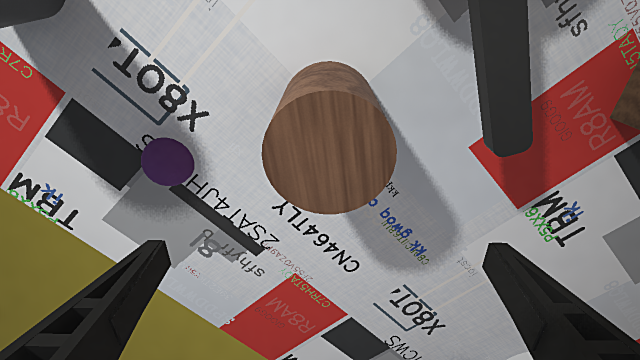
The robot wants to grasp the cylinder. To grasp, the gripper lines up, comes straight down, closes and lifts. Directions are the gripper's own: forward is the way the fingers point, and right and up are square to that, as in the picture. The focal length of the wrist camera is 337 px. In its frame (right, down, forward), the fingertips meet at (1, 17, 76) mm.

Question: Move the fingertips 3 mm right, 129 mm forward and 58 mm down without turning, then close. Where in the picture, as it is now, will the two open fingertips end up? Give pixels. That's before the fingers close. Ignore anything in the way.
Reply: (276, 191) and (386, 191)

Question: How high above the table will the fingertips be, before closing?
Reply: 57 mm

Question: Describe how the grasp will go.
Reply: It slips out as the fingers close.
